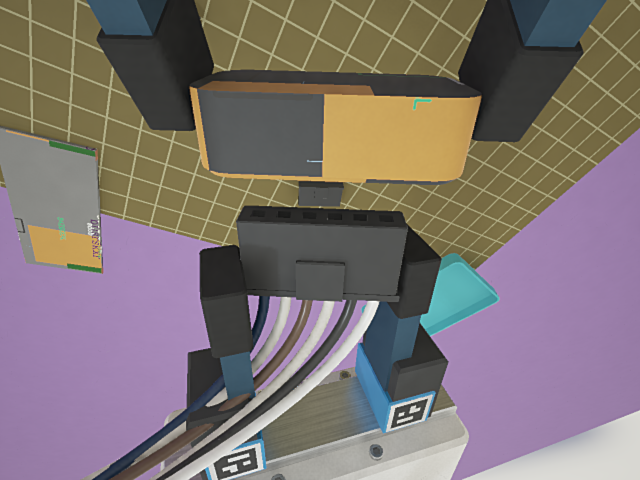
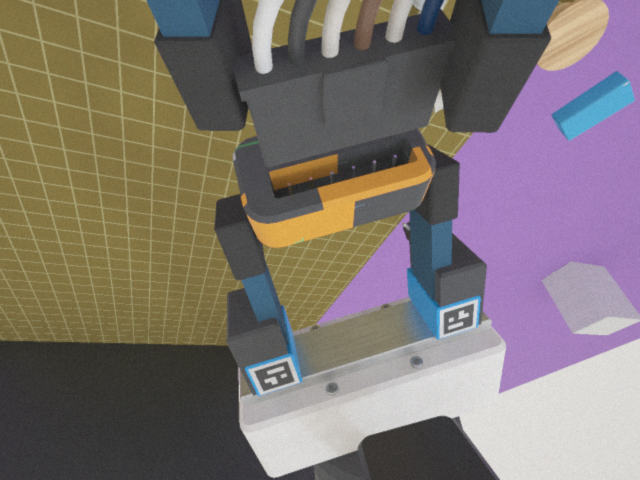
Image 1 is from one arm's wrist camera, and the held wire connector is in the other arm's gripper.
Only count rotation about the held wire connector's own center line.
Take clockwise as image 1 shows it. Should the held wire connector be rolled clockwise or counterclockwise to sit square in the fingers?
counterclockwise
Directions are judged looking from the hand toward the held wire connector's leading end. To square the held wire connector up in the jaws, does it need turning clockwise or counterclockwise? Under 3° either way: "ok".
clockwise
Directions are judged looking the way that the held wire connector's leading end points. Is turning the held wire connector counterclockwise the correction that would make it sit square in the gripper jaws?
no
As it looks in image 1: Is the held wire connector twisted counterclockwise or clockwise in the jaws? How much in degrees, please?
19° clockwise
